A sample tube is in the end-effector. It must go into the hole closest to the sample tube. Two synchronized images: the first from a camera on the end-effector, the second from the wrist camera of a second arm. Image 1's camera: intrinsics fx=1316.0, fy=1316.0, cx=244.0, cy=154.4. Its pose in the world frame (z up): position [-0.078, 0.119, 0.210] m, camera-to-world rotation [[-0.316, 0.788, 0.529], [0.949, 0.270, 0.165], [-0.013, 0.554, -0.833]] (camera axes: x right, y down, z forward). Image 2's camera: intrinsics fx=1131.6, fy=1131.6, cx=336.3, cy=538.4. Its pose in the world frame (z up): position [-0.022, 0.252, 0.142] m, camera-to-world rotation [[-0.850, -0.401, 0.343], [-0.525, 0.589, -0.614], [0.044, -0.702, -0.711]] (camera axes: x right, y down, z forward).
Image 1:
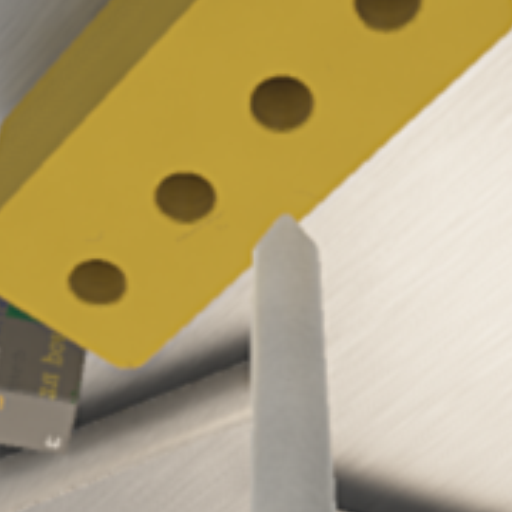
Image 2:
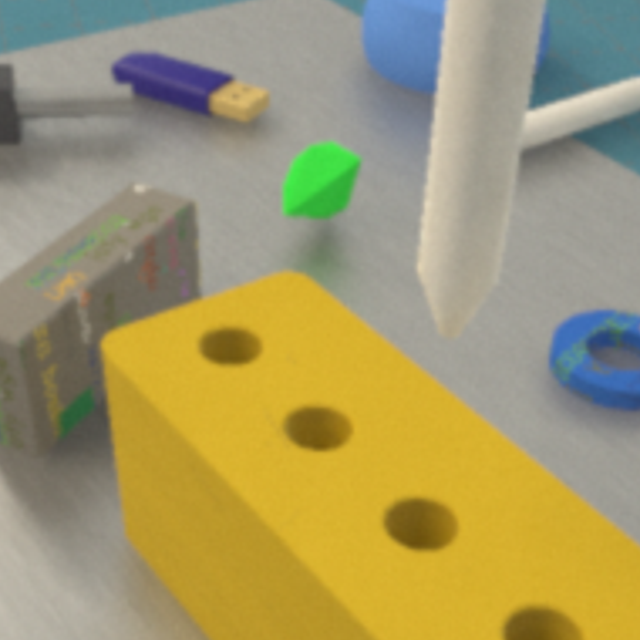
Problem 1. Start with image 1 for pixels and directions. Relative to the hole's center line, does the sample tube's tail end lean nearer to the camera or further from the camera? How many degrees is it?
0 degrees
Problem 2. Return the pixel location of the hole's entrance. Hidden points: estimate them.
x=281, y=104
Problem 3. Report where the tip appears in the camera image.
x=285, y=221
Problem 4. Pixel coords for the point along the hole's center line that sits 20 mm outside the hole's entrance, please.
x=283, y=180
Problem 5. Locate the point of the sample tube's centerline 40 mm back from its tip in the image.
x=291, y=444
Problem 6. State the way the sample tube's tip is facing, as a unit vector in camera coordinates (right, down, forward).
[0.01, -0.55, 0.83]
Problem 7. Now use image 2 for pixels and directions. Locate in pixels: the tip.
x=449, y=332
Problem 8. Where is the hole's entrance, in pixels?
x=422, y=522
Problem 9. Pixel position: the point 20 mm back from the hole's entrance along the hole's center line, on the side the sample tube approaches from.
x=439, y=400
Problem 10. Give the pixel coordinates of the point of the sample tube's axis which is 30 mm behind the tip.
x=487, y=61
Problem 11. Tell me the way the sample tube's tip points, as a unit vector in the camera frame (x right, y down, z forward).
[-0.04, 0.70, 0.71]
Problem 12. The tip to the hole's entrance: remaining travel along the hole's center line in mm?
29.8 mm
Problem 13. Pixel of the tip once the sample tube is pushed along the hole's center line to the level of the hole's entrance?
x=423, y=523
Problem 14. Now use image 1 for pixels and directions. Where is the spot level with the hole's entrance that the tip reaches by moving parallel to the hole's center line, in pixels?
x=283, y=103
